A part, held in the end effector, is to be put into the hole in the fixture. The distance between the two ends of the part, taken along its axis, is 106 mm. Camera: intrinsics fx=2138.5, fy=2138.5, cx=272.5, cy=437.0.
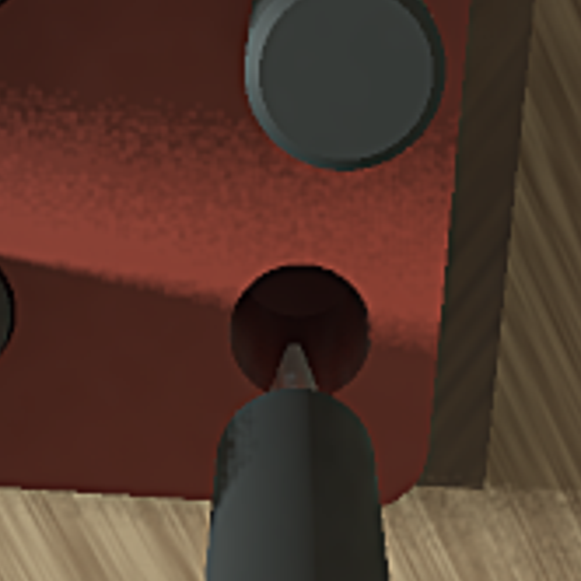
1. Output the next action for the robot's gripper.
It's lined up and straight, so slide it straight in.
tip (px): (293, 351)
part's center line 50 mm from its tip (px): (296, 513)
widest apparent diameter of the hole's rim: 143 px
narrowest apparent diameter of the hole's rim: 137 px
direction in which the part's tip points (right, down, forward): [0.01, -0.31, 0.95]
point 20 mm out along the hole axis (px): (302, 386)
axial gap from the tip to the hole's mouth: 2.4 mm
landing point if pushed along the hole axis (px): (293, 345)
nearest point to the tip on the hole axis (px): (300, 339)
